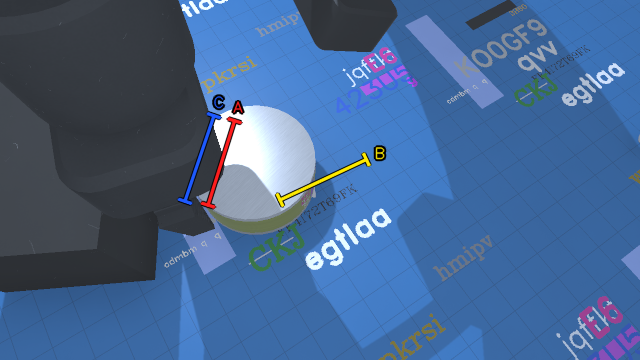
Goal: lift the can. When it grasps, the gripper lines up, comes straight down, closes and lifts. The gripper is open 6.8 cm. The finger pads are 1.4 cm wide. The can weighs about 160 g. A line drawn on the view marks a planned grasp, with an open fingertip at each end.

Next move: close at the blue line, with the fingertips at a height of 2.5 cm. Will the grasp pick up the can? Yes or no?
No
